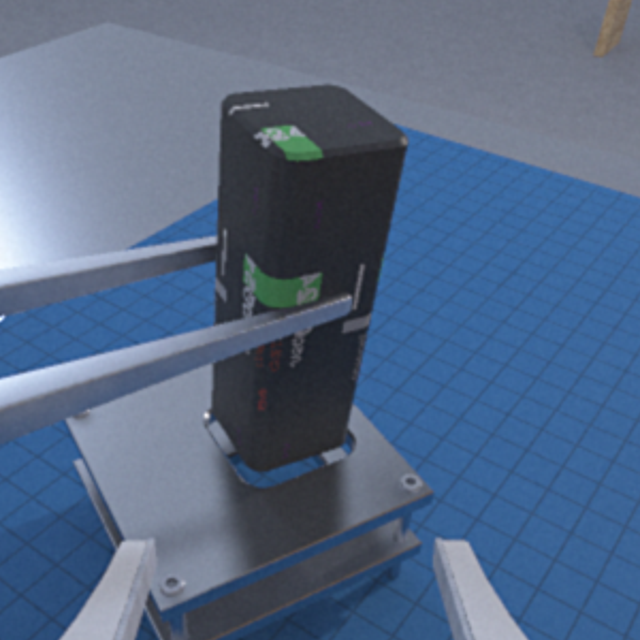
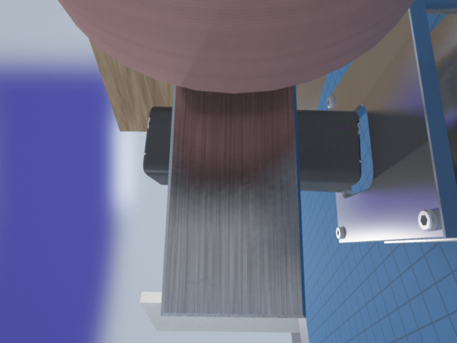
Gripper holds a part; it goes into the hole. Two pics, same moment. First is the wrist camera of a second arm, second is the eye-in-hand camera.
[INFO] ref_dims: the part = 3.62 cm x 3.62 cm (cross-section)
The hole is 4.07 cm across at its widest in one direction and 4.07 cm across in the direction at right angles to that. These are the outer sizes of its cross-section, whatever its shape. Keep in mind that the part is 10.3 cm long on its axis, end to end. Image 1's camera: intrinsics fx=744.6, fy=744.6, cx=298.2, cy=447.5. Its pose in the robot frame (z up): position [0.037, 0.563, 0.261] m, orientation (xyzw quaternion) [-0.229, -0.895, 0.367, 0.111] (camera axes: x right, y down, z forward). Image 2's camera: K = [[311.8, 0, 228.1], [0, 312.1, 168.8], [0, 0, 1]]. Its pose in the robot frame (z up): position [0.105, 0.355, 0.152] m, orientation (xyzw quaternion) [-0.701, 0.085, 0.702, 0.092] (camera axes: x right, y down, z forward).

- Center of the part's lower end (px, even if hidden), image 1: (277, 426)
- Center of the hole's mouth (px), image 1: (278, 430)
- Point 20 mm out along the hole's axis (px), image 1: (279, 384)
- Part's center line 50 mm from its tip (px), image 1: (292, 301)
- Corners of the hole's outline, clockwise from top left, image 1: (198, 413), (301, 378), (362, 448), (252, 491)
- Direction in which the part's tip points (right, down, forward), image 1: [-0.11, 0.70, 0.71]
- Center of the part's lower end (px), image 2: (349, 154)
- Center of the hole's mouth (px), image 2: (352, 153)
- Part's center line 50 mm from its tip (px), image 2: (252, 151)
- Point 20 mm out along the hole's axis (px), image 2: (313, 153)
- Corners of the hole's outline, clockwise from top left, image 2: (364, 100), (373, 184), (341, 198), (336, 131)
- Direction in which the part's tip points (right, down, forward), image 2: [1.00, 0.04, -0.07]
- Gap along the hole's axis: 1.8 mm
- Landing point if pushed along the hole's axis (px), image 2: (352, 154)
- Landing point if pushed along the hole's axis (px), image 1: (277, 430)
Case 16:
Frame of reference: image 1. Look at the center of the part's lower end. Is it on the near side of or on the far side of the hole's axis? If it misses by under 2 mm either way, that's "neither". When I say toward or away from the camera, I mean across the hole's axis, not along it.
neither
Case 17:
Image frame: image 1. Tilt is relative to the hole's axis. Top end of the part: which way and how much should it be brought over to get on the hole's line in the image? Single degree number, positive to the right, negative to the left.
-4°
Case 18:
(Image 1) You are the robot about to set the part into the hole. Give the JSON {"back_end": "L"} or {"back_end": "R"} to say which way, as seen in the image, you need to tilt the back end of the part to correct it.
{"back_end": "L"}
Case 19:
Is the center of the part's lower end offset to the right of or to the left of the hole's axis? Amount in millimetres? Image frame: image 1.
Left, 0.6 mm
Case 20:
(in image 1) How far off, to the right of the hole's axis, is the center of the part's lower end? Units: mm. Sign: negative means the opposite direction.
-0.6
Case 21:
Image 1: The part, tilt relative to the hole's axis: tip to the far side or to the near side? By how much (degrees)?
Far side, 1 degree
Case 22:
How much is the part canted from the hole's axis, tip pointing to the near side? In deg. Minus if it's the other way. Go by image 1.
-1
